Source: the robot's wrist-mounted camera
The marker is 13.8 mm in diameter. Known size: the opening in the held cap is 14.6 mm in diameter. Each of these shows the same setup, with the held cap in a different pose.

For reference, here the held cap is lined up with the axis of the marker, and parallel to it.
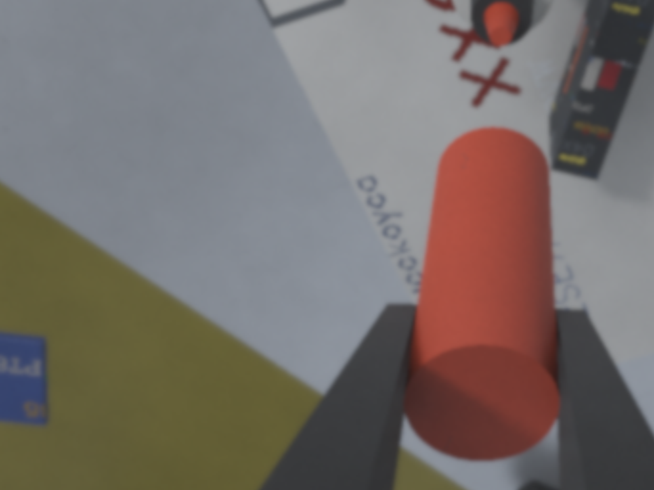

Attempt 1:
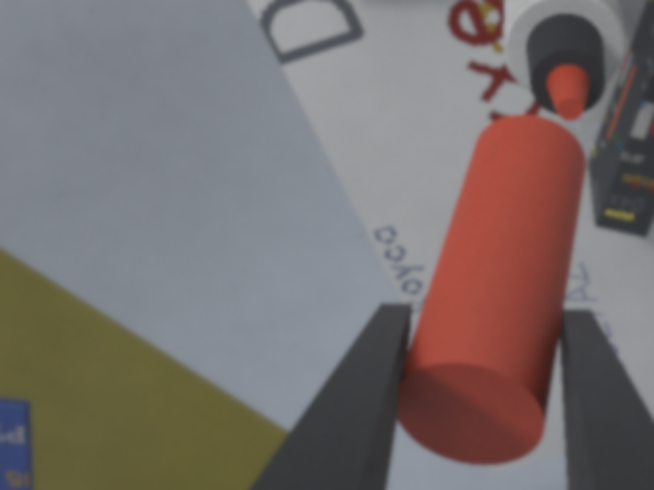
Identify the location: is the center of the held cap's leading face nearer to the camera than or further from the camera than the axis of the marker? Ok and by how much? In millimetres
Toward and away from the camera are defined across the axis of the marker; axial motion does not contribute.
further, 1.6 mm
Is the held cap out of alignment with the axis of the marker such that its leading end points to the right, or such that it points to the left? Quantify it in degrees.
right, 10 deg
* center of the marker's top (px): [570, 109]
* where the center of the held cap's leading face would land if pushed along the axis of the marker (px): [529, 120]

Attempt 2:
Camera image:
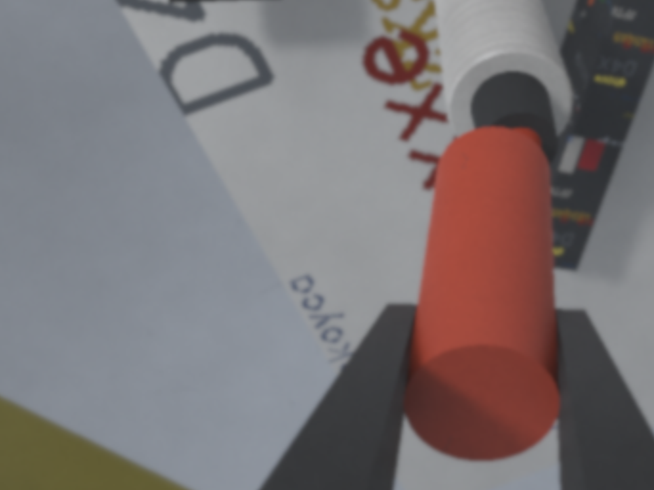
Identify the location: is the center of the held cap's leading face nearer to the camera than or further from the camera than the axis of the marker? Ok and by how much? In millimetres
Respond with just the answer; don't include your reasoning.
nearer, 2.5 mm
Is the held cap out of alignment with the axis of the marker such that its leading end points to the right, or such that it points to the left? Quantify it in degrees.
right, 7 deg
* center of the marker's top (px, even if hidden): [526, 176]
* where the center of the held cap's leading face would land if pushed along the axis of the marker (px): [492, 169]

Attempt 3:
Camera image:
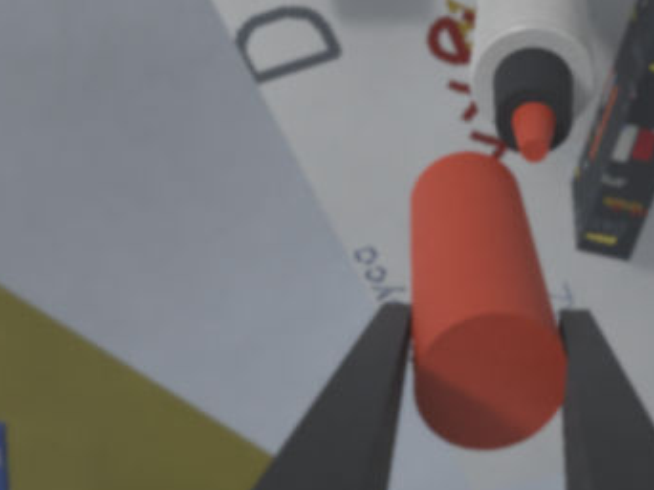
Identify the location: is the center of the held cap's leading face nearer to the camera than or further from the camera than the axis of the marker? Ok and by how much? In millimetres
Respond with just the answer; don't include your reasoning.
further, 7.1 mm
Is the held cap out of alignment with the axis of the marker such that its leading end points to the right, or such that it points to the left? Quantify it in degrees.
left, 7 deg
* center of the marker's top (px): [534, 151]
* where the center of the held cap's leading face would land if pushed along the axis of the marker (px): [467, 188]

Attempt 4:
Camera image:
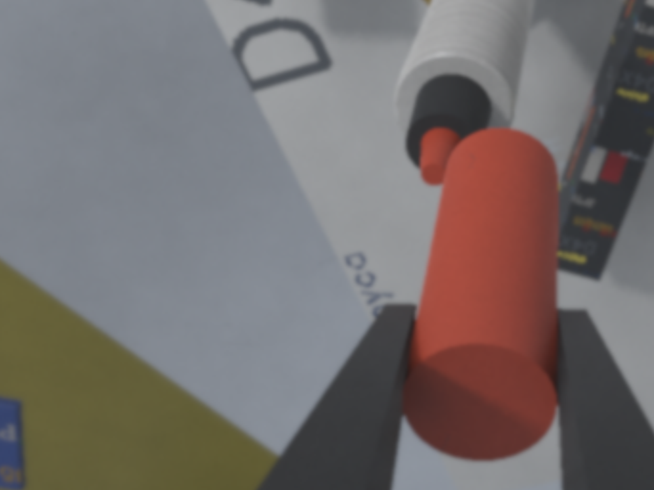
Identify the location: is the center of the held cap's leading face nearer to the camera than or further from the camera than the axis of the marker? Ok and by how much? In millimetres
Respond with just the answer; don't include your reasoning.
nearer, 7.6 mm
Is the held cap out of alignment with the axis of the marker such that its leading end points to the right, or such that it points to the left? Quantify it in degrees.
left, 3 deg
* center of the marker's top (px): [433, 175]
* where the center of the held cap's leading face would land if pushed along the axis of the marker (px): [506, 149]

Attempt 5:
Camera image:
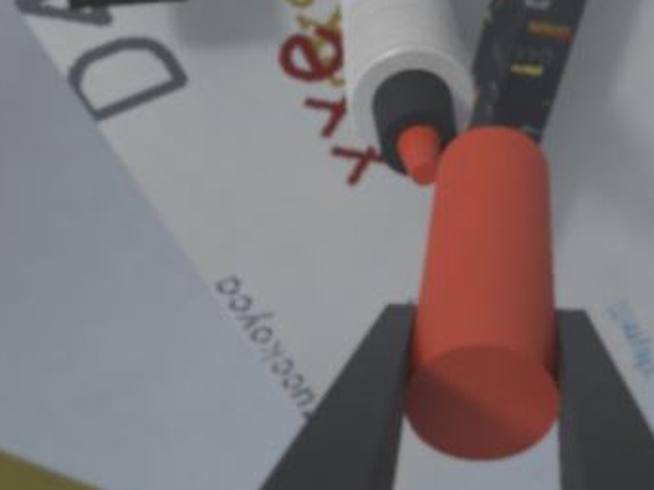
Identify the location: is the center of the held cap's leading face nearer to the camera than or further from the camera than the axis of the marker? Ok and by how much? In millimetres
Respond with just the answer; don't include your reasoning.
nearer, 0.4 mm
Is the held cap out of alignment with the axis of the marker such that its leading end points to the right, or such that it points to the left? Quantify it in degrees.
right, 11 deg
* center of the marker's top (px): [425, 174]
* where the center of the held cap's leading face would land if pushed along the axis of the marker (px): [488, 156]

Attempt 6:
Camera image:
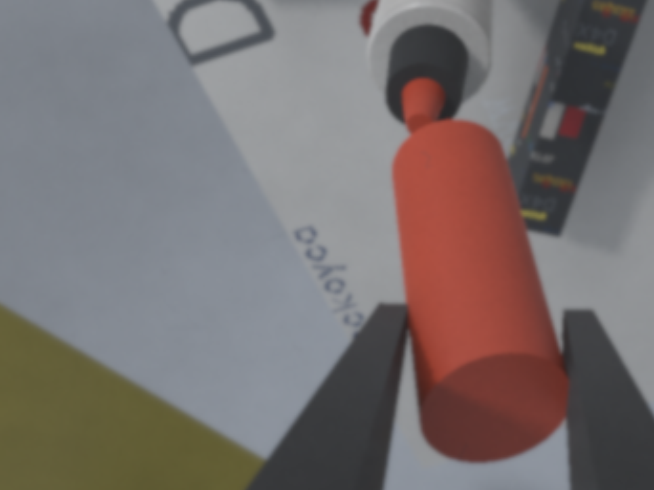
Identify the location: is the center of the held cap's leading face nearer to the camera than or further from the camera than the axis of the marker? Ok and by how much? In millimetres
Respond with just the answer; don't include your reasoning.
further, 0.9 mm
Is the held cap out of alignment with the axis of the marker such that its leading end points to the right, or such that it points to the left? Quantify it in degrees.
left, 10 deg
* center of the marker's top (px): [419, 125]
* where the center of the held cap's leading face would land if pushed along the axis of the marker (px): [451, 133]

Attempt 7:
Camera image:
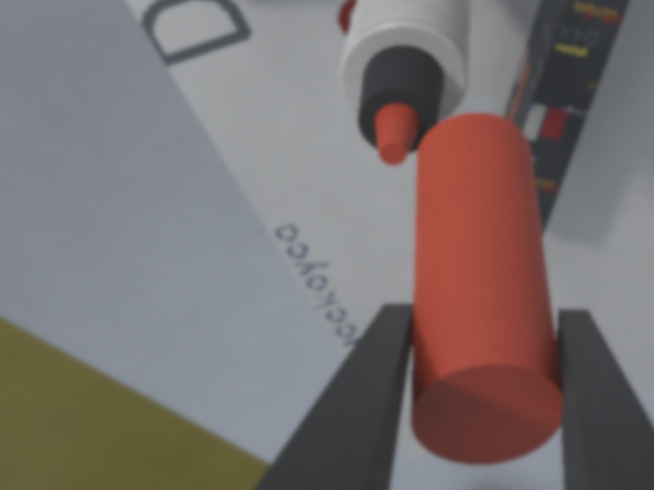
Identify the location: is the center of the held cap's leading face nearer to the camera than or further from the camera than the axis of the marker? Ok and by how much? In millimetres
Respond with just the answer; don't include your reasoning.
nearer, 3.0 mm
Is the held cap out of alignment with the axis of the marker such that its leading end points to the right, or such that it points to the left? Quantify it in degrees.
left, 3 deg
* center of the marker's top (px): [392, 154]
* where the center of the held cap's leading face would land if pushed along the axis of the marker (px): [474, 142]
